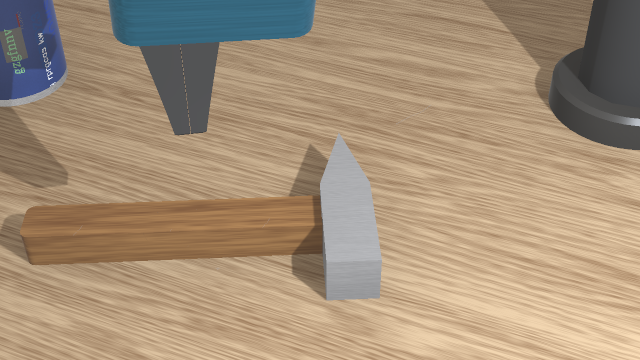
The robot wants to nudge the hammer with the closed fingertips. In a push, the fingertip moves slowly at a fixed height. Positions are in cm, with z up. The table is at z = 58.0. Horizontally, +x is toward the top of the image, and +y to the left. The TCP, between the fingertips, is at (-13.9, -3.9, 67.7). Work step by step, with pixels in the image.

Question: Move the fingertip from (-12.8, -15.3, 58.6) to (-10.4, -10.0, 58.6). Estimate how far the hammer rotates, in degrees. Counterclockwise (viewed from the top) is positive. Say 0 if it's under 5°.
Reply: Center of mass: (331, 223)
Path: (442, 264) to (334, 232)
Looking along the push, its line passes 0.1 cm right of the center of mass.
That leaves almost no lever to turn it.
Answer: 0
